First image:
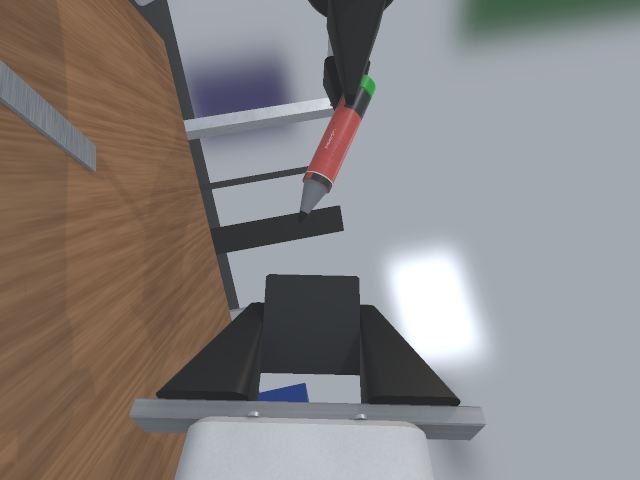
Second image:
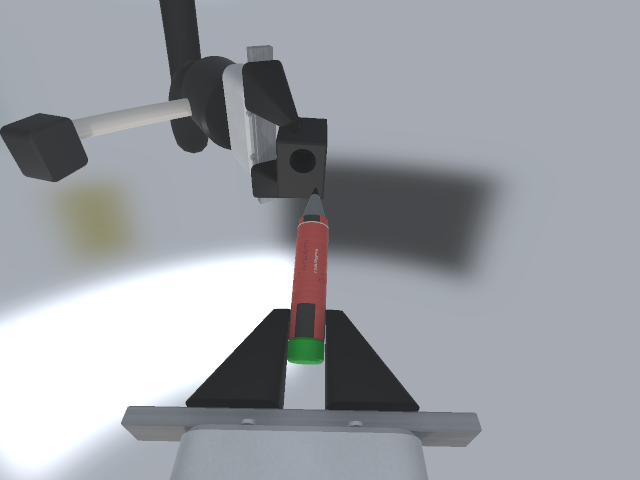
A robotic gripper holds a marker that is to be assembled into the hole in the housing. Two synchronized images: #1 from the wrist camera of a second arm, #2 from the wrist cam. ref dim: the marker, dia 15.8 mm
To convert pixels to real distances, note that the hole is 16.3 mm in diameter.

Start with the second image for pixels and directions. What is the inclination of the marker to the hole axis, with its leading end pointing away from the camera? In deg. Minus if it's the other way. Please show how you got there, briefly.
If it were straight, the marker would be seen about 32° from end-on
It's seen about 54° from end-on
Its rear end leans 54 - 32 = 22° away from the camera, so its leading end points towards the camera
Answer: -22
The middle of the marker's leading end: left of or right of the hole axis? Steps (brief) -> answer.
Leading end at [315, 188], hole at [302, 161]
Gap along the axis ≈ 30.2 mm
Pushed straight in, it lands at [316, 161]
Its miss has a component of 13.9 px right
Scale that way ≈ 1.64 px/mm
Offset = 13.9 / 1.64 = 8.5 mm
Answer: Right
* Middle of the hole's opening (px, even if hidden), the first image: [296, 278]
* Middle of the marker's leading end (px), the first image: [299, 221]
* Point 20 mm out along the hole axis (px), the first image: [298, 237]
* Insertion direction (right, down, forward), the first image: [-0.02, 0.97, -0.23]
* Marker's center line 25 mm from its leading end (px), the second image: [313, 228]
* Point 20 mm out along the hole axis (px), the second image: [301, 178]
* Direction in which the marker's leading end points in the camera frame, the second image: [0.04, -0.89, 0.45]
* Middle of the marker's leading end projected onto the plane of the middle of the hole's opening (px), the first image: [297, 280]
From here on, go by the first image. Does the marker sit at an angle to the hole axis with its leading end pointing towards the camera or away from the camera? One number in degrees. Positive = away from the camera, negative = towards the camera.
2
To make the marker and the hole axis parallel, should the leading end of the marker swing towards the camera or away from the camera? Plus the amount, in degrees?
2 deg towards
